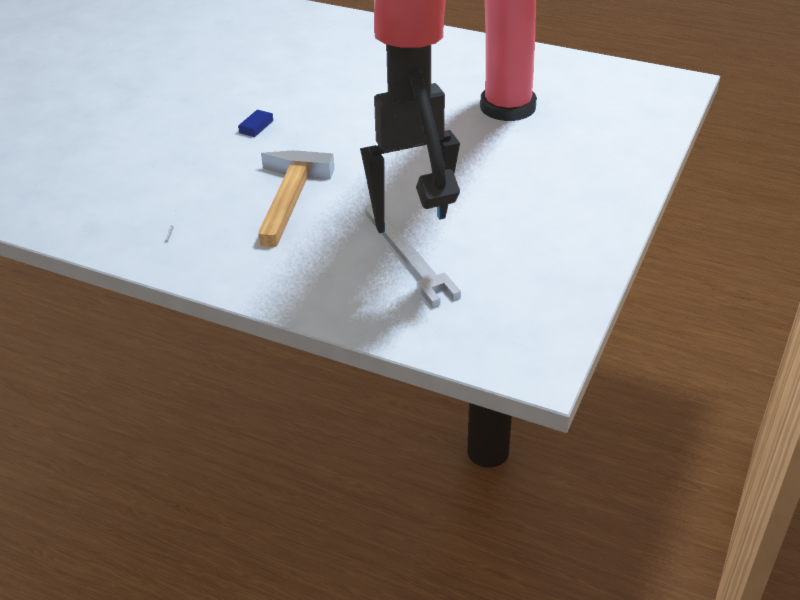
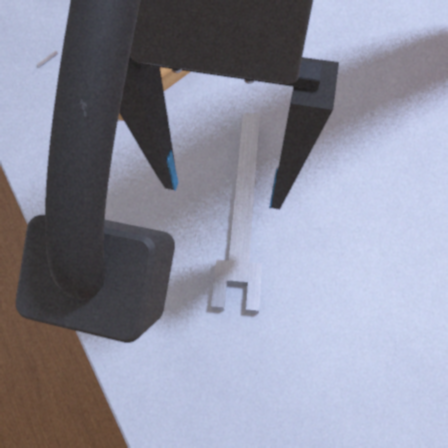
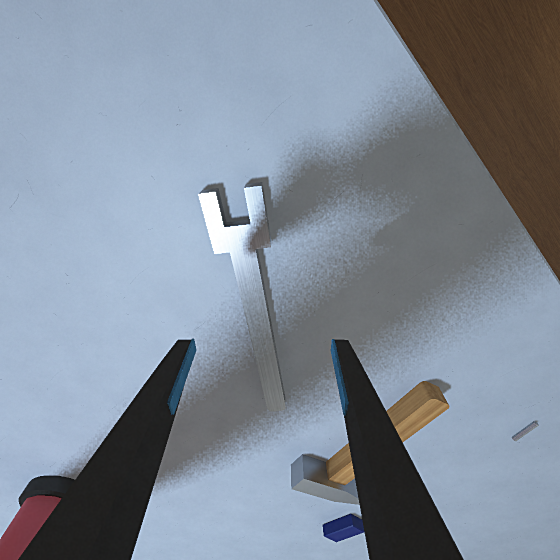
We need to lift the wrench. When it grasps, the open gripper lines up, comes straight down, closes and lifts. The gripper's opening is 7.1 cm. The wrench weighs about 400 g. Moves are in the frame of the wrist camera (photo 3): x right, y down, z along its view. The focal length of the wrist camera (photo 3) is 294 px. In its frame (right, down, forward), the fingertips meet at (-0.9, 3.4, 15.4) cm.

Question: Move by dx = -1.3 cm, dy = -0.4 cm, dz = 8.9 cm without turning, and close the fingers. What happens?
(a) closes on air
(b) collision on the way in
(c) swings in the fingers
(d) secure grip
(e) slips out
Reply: d

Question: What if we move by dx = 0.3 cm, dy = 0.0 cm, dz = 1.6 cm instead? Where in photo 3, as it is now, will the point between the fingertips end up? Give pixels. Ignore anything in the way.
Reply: (269, 337)

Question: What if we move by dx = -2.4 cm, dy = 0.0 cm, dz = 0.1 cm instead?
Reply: (217, 343)

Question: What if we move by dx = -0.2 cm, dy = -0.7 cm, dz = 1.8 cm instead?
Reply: (261, 326)

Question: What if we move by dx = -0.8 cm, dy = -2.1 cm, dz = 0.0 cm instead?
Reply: (247, 303)

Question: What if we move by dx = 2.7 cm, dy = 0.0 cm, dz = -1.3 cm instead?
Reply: (318, 350)

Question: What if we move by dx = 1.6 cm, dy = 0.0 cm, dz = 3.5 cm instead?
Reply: (290, 332)

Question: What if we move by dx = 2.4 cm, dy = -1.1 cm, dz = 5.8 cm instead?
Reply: (300, 311)

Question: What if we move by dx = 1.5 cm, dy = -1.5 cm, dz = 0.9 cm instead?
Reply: (292, 314)
